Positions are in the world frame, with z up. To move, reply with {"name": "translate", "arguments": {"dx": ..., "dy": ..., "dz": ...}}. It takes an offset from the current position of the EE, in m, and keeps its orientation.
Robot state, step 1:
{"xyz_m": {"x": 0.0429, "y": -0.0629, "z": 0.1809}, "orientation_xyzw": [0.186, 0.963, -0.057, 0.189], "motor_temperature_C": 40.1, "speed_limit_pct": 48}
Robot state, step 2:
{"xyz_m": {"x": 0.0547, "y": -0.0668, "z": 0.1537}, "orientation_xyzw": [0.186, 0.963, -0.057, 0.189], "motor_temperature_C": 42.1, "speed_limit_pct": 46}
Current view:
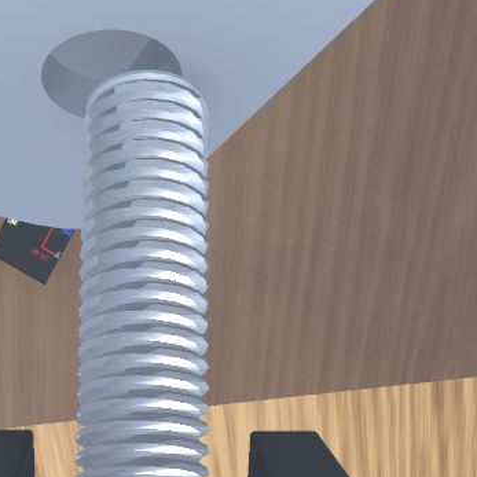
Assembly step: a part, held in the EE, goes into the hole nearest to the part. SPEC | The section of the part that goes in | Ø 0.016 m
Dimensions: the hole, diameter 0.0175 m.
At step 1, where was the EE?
{"x": 0.0429, "y": -0.0629, "z": 0.1809}

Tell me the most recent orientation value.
[0.186, 0.963, -0.057, 0.189]
